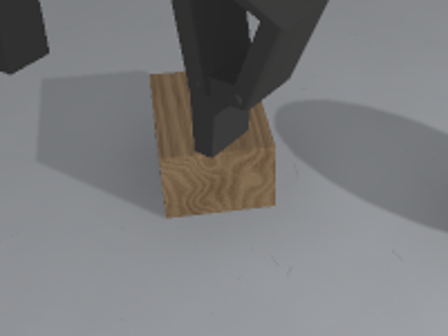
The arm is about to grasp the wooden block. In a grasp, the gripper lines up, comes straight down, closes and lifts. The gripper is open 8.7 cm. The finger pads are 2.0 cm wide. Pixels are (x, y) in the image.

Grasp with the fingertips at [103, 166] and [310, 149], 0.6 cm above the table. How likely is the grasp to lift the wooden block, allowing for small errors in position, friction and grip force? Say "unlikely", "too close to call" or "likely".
likely
